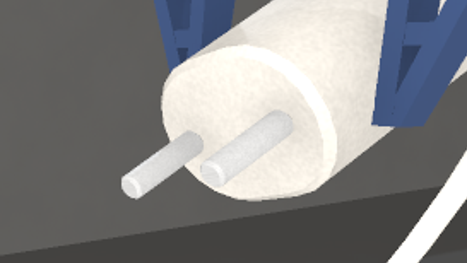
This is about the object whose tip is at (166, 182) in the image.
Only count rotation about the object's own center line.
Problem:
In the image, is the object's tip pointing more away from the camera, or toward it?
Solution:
Toward

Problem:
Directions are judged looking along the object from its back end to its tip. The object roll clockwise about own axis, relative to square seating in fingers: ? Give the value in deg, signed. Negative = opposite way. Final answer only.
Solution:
15
